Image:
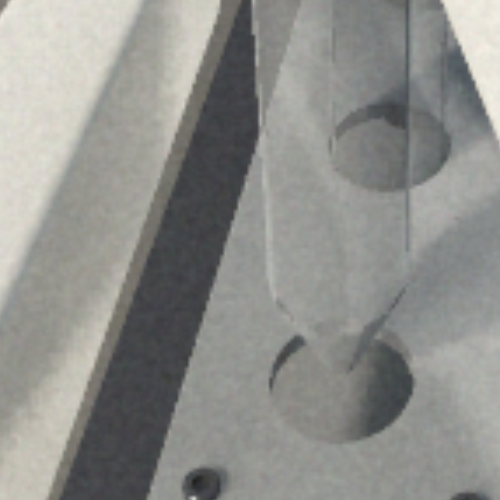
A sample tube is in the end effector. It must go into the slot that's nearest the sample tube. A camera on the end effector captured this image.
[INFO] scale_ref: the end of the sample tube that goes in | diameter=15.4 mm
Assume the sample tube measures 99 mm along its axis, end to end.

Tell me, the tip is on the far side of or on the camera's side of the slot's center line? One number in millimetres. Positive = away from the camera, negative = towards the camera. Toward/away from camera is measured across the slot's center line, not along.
+0.4
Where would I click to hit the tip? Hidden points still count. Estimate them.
(341, 358)
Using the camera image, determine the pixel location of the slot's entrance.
(342, 377)
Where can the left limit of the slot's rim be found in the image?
(269, 383)
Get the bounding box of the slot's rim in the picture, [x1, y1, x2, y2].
[269, 317, 415, 443]
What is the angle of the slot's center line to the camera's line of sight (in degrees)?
38.1°
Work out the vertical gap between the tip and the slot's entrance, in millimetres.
2.6 mm
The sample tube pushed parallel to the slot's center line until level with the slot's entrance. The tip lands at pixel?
(342, 374)
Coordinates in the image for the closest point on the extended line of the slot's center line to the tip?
(342, 361)
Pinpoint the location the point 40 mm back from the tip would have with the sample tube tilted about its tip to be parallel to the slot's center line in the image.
(335, 88)
